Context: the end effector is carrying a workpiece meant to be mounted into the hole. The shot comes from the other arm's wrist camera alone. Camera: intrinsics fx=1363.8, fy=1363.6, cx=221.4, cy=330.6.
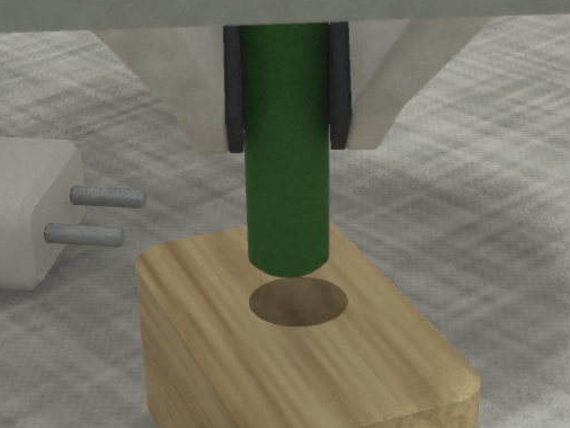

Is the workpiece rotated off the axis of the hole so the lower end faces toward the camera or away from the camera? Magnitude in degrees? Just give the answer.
0°

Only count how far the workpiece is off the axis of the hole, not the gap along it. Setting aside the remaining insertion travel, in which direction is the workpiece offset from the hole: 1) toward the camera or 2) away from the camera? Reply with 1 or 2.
1

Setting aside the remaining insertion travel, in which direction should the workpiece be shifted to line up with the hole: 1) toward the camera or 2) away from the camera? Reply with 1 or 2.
2

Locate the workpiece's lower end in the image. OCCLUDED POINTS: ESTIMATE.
[288, 261]

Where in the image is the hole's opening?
[298, 301]

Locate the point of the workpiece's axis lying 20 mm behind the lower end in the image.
[286, 147]

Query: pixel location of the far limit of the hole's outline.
[297, 276]

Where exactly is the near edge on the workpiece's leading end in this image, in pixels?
[289, 277]

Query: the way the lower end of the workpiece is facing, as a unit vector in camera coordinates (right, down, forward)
[0.04, 0.85, 0.52]

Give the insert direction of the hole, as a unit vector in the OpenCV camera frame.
[0.04, 0.85, 0.52]

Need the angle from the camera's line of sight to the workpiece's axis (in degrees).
61°

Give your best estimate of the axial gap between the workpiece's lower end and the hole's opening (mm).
10.3 mm

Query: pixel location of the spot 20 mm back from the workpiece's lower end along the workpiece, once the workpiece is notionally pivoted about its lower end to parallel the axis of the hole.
[286, 147]

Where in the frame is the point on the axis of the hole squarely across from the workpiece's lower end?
[297, 246]

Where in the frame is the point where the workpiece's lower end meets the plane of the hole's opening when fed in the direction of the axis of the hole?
[289, 316]

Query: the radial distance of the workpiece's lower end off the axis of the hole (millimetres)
5.3 mm

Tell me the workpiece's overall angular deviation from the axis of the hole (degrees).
0°
